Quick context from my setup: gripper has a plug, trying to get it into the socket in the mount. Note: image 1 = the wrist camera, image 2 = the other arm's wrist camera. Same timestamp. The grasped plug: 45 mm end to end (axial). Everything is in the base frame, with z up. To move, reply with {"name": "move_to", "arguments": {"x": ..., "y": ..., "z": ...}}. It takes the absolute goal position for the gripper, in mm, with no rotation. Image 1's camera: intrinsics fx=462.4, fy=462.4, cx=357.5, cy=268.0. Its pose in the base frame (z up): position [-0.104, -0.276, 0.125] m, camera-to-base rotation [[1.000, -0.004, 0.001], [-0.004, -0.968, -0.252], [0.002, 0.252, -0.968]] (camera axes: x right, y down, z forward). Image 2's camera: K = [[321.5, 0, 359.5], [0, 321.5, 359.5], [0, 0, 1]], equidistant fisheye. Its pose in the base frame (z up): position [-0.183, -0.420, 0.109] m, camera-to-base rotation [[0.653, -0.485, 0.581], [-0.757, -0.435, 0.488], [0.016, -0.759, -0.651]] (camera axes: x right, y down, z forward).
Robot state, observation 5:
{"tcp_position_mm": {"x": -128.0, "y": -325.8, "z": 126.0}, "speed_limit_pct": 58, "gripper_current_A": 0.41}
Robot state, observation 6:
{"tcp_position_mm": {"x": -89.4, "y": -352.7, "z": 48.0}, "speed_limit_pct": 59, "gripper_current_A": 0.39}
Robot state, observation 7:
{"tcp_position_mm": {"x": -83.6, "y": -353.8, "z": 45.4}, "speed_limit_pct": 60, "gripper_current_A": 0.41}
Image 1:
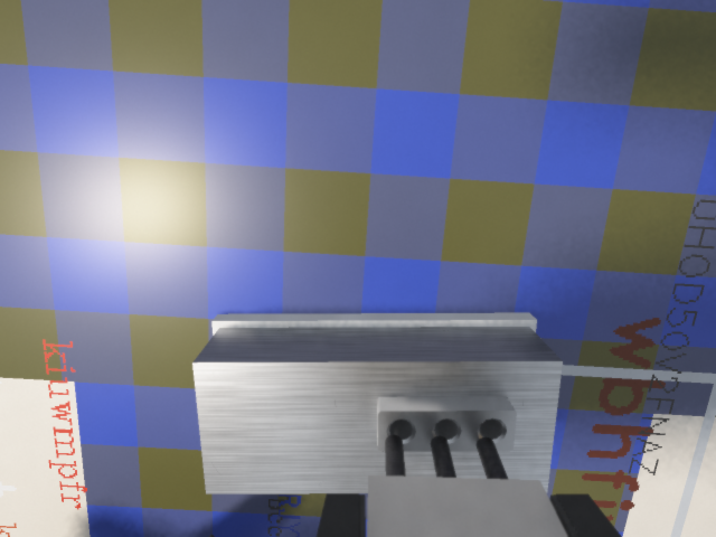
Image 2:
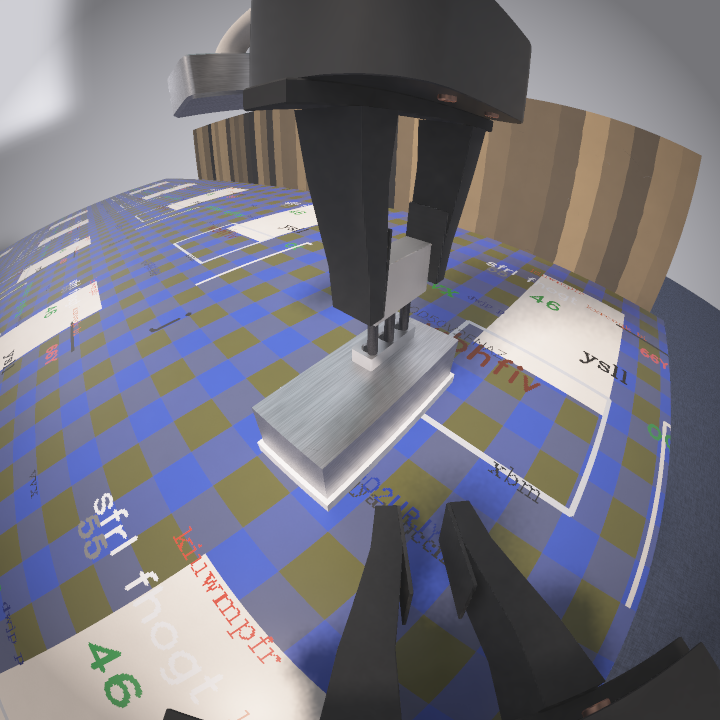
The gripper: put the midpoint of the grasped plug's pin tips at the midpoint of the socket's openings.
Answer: {"name": "move_to", "arguments": {"x": -81.7, "y": -350.6, "z": 44.7}}
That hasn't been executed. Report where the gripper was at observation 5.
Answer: {"x": -128.0, "y": -325.8, "z": 126.0}
